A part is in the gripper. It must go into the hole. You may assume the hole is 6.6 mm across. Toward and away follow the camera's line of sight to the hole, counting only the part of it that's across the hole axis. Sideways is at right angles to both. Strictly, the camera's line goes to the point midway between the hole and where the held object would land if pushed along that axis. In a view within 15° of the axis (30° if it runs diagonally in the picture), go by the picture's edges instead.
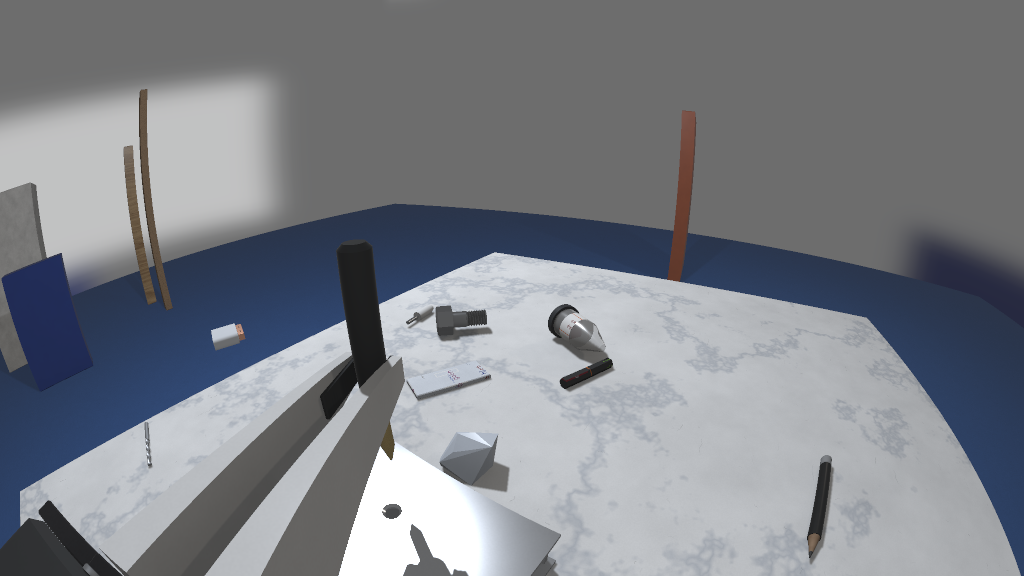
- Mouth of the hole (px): (391, 511)
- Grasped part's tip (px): (391, 459)
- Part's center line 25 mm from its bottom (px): (380, 414)
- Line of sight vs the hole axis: 38°
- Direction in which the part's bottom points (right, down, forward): [-0.01, 0.94, 0.34]
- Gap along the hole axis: 24.9 mm
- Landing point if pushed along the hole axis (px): (401, 496)
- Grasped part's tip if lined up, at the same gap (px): (380, 475)

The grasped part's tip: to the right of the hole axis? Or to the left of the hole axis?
Right

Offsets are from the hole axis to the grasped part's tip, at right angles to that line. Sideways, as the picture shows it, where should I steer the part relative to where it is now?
Further left

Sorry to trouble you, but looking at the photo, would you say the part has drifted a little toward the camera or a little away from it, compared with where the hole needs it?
away
